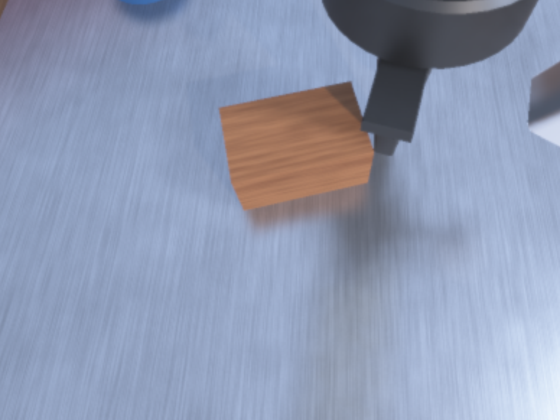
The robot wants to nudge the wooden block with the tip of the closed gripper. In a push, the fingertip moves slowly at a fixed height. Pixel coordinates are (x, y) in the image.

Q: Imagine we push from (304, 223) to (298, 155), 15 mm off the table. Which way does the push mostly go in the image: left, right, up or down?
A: up

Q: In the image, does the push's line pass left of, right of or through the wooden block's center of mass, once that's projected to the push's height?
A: Through it

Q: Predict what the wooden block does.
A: It slides along with almost no turn.
